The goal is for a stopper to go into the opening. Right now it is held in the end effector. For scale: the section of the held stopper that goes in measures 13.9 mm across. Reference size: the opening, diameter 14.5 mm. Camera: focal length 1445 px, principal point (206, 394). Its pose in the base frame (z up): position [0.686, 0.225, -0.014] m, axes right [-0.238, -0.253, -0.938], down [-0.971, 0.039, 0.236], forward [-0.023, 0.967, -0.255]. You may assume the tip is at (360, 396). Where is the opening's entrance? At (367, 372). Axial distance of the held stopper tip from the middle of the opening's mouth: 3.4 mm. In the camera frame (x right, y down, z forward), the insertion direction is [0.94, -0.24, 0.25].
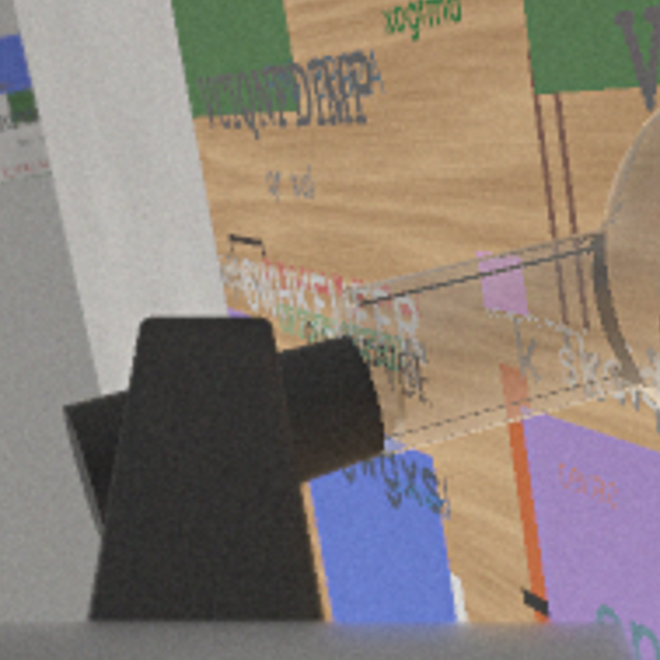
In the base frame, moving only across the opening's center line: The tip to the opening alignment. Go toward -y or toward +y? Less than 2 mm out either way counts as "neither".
+y
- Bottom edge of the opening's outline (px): (384, 439)
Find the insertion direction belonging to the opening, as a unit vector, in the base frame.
[0.00, 0.00, -1.00]
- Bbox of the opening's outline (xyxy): [338, 304, 398, 439]
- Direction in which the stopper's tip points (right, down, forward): [0.95, -0.28, 0.16]
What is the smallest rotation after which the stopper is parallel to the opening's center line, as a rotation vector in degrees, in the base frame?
[6, 2, 0]
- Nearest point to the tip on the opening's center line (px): (337, 379)
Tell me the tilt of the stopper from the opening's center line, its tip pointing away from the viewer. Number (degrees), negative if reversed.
-6
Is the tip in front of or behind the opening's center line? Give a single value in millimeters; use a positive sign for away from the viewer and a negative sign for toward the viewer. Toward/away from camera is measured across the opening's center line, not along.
-5.3
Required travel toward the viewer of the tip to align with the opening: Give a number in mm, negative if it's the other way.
-5.3
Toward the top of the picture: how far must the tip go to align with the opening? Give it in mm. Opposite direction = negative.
2.2
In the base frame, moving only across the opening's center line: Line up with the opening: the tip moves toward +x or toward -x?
+x
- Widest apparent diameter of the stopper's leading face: 125 px
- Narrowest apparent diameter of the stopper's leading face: 32 px
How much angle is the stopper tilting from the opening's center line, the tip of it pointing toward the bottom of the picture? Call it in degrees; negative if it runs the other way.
-2
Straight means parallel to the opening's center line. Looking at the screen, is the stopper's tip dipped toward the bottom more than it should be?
No
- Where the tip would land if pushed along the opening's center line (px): (391, 388)
